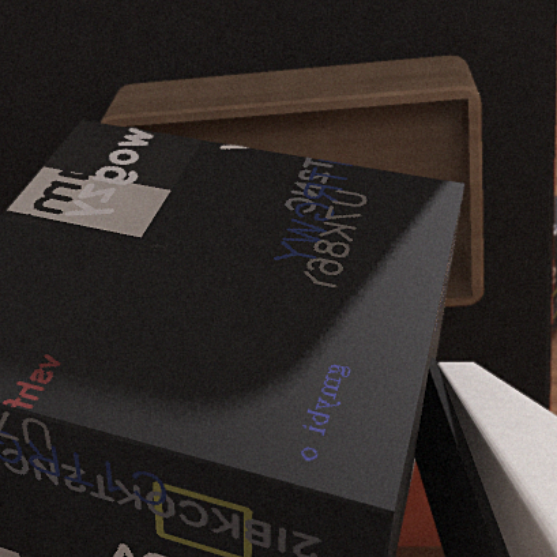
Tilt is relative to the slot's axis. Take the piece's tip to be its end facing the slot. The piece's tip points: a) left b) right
b
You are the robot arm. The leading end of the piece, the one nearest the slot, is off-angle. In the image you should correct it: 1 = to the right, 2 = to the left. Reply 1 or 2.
2
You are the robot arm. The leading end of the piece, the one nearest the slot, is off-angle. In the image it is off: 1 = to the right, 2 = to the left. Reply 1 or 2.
1
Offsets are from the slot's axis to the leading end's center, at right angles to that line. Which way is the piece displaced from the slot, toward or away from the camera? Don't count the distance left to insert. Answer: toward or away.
toward
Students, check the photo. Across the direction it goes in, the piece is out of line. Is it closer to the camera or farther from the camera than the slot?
Closer
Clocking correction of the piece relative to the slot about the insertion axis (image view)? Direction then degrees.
CCW 8.6 deg
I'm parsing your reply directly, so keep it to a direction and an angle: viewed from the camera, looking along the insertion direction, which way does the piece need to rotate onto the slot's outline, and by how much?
counterclockwise 8.6°
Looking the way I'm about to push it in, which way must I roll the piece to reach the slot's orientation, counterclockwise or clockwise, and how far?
Counterclockwise, 8.6°.
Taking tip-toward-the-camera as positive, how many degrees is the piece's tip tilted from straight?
9.7 degrees
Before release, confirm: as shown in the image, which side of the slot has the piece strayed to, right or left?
Left
